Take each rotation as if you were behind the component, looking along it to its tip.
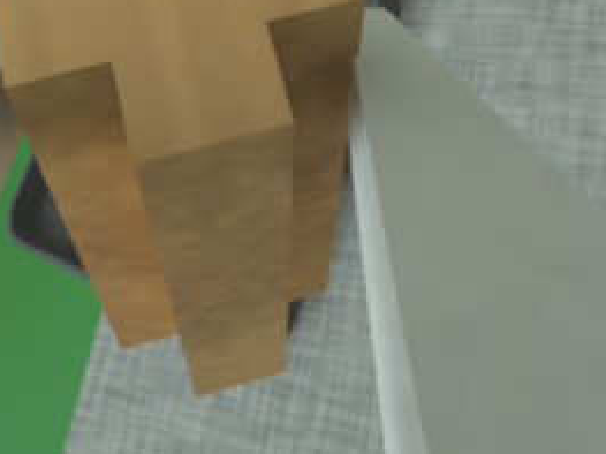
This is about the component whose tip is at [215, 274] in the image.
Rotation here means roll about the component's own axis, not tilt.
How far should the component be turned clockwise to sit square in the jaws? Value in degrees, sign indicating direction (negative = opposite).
15
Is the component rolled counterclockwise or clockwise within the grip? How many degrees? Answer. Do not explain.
15 degrees counterclockwise
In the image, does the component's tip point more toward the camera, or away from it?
away
